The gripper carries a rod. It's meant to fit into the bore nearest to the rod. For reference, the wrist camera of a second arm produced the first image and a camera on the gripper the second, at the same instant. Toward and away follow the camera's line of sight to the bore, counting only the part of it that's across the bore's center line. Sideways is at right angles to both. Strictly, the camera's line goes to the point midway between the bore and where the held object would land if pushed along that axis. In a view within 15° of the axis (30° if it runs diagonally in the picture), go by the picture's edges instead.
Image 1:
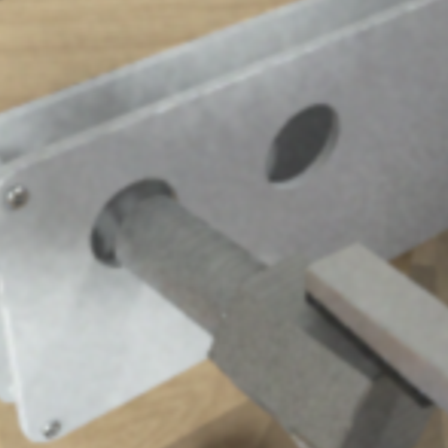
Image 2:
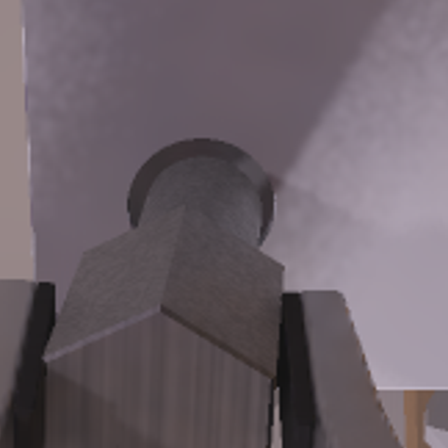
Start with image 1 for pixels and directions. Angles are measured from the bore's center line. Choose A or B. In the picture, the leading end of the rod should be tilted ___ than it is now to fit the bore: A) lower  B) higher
B
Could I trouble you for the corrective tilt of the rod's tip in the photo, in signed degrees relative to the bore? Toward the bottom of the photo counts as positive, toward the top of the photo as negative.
-5.4°
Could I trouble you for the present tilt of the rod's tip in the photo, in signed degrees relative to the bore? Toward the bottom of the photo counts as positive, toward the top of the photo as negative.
+5.4°
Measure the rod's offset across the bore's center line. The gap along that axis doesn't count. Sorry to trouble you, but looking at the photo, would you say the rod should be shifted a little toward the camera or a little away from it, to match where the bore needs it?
toward
